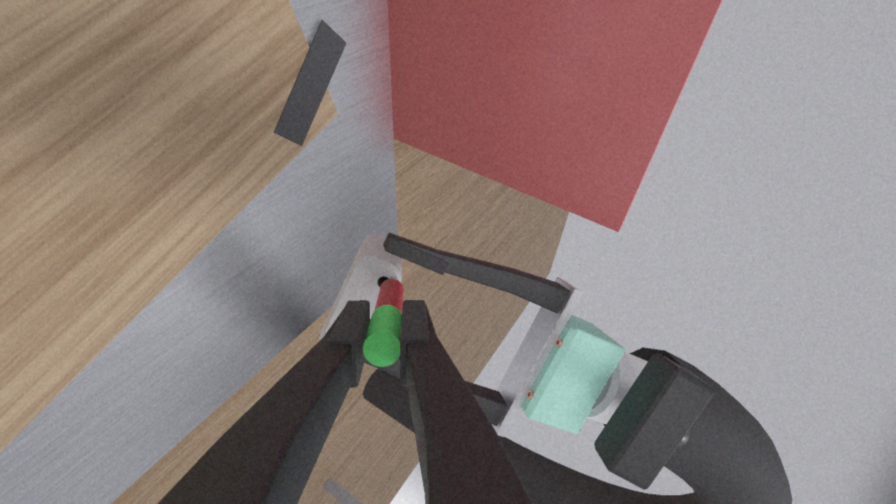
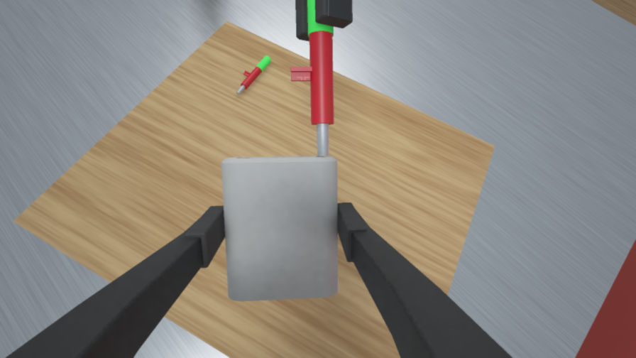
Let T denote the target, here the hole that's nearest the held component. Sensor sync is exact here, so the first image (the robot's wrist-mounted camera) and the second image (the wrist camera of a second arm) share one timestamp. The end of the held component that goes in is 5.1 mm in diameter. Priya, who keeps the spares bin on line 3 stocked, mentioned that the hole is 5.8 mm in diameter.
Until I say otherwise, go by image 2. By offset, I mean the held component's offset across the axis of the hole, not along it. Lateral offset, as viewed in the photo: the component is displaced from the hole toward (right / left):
Right
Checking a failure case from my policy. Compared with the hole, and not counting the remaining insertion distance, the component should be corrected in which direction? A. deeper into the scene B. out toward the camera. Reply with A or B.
A
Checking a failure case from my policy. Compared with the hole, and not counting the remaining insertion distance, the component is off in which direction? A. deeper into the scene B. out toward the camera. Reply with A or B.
B
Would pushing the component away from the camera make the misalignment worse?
No
